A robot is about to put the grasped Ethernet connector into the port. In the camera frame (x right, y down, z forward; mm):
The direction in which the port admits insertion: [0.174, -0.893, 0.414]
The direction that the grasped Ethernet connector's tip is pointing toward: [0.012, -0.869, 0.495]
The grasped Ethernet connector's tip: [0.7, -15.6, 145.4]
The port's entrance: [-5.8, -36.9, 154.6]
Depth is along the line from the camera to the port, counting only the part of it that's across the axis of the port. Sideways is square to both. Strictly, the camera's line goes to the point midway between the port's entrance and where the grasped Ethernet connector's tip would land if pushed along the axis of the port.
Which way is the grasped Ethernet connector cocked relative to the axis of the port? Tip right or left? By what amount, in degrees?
9° left

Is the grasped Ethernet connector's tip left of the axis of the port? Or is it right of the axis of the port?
right

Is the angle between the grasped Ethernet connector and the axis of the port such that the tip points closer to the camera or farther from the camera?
farther
